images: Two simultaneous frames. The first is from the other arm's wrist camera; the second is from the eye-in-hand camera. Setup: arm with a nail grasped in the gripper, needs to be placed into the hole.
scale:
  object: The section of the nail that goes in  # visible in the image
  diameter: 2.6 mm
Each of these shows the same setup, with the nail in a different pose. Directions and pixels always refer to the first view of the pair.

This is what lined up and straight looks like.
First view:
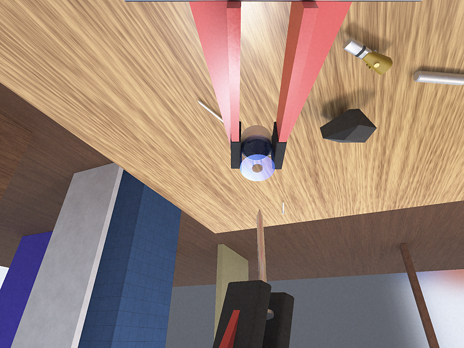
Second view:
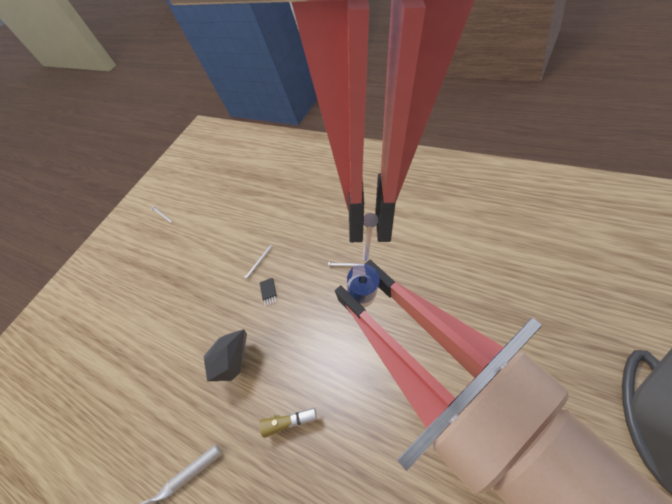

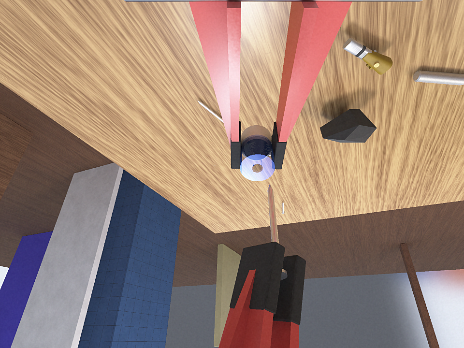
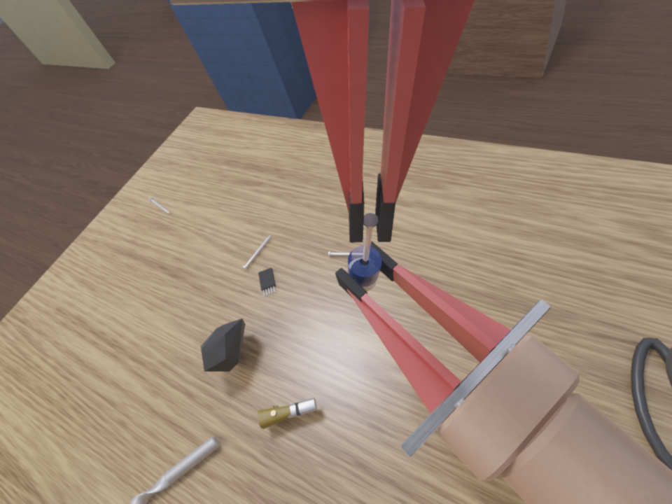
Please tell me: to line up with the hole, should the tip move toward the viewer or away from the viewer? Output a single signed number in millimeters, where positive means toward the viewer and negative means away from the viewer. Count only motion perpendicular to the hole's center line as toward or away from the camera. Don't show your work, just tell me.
-3.9
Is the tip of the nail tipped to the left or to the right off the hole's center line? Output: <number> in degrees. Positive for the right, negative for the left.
0
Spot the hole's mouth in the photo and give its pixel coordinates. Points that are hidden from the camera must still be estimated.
x=257, y=168
